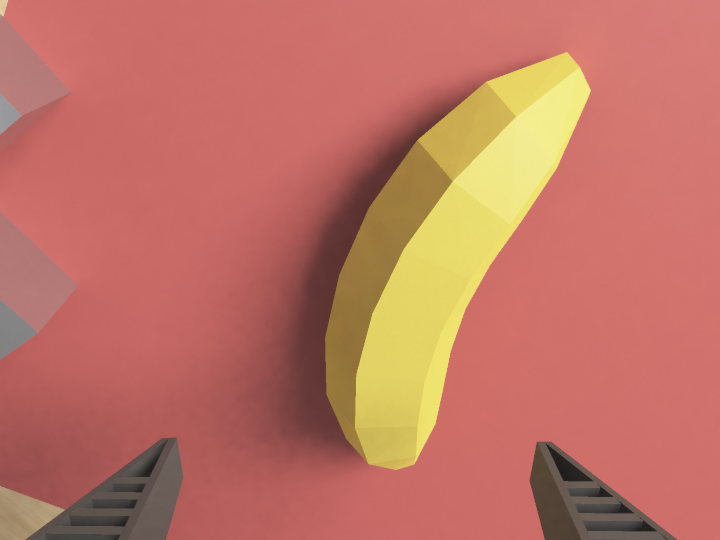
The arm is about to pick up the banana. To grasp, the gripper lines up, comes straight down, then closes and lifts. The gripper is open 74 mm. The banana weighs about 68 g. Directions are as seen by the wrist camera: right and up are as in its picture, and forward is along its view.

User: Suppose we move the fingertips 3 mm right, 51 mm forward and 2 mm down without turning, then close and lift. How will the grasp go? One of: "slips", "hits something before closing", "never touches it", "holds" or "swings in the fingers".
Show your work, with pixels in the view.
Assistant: Open fingertips: (243, 411) and (495, 413)
Their height above the table: 10 mm
Way in: clear.
The fingers overlap it by 17 mm from their tips.
Width at the pads: 30 mm
Once gripped, the pads press on it about 10° from head-on.
Weight: about 68 g
Center of mass: (420, 294), 43 mm horizontally from the middle of where it's gripped
The pads can hold that.
Answer: holds

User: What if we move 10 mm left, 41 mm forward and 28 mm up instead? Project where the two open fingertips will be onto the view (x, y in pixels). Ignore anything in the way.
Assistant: (188, 311) and (456, 313)

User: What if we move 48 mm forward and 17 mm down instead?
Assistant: (229, 463) and (485, 466)

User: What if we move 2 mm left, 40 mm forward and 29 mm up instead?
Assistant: (217, 308) and (485, 311)

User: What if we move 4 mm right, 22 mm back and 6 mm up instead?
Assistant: (164, 462) and (591, 466)

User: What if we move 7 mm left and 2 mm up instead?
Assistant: (144, 450) and (497, 453)
